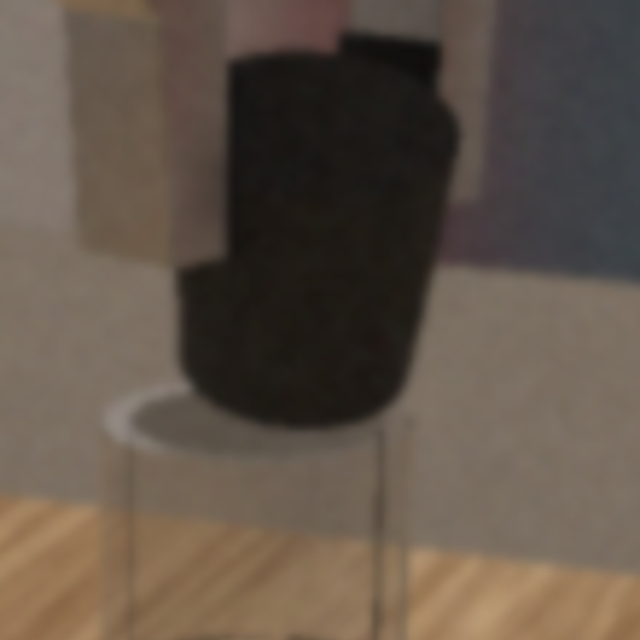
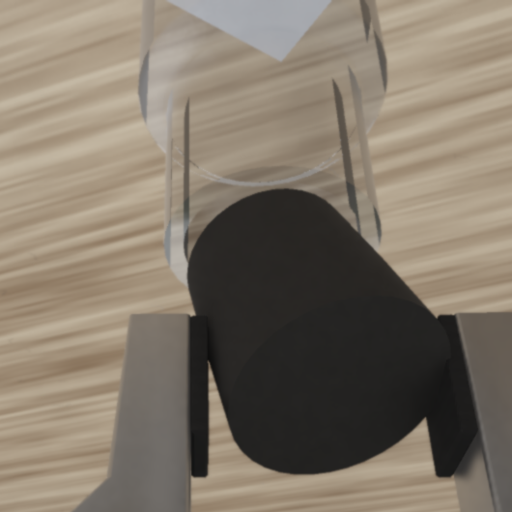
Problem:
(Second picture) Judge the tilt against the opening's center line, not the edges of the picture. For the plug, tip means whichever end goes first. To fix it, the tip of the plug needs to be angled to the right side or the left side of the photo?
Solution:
It needs to be angled to the right side.
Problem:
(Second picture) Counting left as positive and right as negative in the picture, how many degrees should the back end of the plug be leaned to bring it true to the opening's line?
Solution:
16°
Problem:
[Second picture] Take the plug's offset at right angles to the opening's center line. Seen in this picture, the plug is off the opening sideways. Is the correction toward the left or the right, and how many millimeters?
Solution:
Toward the right, 0.7 mm
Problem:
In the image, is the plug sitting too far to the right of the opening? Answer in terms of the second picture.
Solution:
No
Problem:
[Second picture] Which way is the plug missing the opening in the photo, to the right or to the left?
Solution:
It's missing it to the left.
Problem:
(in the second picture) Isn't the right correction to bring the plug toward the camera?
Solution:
No
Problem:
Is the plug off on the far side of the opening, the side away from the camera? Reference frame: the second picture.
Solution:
No
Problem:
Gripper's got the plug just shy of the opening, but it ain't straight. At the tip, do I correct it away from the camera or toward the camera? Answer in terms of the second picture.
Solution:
Toward
